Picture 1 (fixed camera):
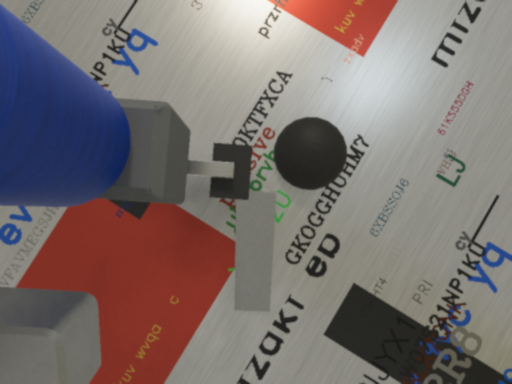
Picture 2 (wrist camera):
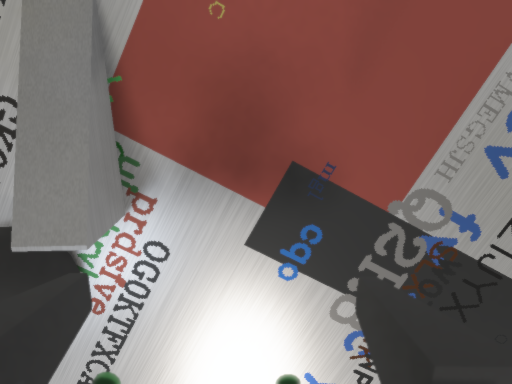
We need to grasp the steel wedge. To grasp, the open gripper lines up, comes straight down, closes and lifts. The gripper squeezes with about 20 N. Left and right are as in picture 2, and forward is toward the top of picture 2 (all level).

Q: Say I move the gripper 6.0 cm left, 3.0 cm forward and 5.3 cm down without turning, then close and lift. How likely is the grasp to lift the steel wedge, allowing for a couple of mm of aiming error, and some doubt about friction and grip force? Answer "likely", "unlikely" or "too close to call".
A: likely
